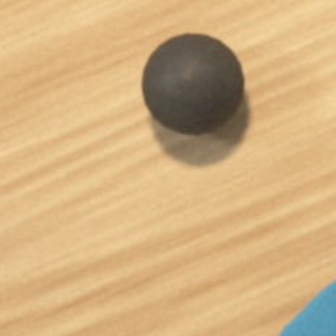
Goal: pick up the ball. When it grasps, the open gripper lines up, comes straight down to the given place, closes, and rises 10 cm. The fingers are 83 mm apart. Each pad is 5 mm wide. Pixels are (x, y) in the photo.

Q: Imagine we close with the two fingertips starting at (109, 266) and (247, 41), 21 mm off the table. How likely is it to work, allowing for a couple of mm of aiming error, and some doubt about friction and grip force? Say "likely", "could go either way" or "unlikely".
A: unlikely
